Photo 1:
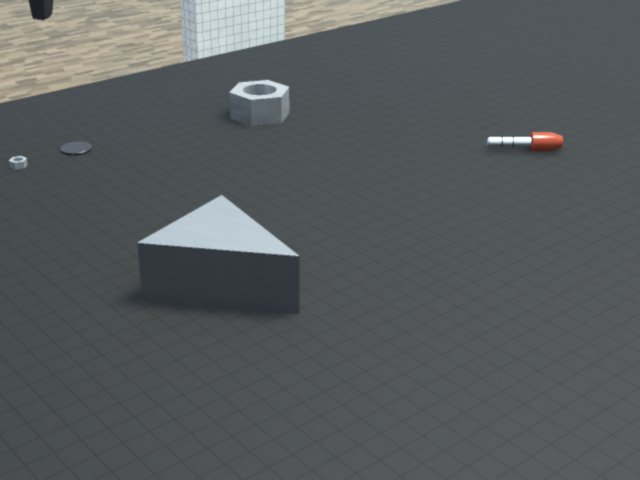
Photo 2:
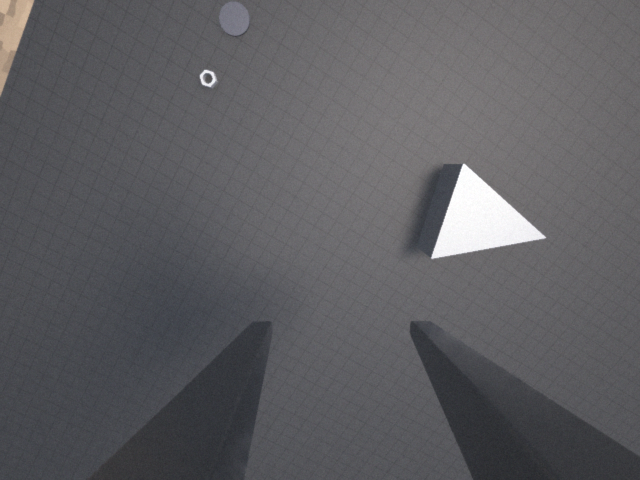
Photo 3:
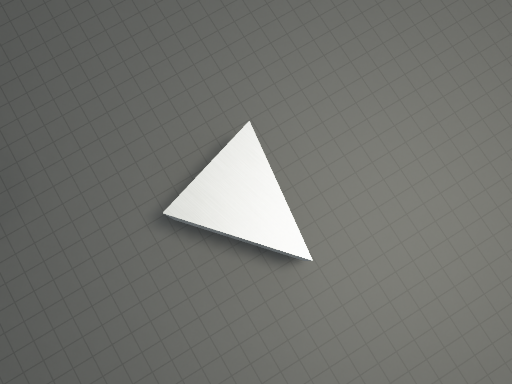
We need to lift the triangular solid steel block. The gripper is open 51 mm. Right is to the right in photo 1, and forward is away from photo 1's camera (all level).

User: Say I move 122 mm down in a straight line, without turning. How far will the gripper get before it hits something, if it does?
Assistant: All the way
